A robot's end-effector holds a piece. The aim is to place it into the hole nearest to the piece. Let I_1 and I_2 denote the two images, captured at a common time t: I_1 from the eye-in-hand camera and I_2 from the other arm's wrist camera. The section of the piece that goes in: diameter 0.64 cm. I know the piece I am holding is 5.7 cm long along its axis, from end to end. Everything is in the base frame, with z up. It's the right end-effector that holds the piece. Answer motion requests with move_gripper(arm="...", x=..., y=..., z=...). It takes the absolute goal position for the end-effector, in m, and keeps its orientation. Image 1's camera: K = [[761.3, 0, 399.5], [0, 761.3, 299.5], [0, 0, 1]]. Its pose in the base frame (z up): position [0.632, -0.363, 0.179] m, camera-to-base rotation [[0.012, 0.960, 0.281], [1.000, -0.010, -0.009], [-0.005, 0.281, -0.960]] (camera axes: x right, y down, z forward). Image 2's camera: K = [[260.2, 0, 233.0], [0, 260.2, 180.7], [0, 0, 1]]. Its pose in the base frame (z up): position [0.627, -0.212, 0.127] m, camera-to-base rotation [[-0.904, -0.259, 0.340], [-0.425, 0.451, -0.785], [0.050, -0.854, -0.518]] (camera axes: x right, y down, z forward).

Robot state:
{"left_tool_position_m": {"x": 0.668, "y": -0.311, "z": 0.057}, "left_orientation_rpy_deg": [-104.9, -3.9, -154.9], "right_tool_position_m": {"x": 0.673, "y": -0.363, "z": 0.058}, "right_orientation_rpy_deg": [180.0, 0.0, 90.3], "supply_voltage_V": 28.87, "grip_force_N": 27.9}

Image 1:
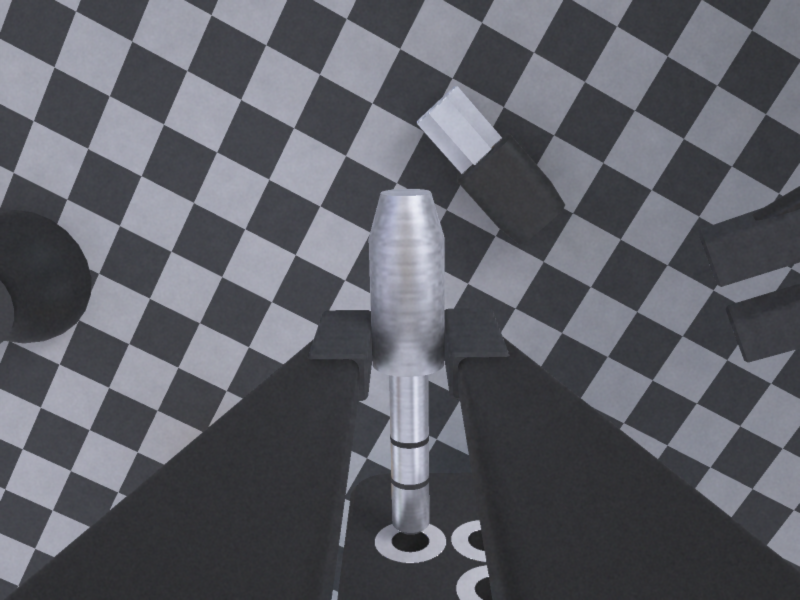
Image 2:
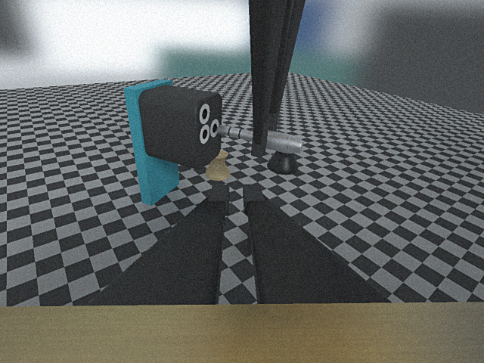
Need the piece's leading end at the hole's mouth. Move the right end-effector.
move_gripper(arm="right", x=0.676, y=-0.363, z=0.058)
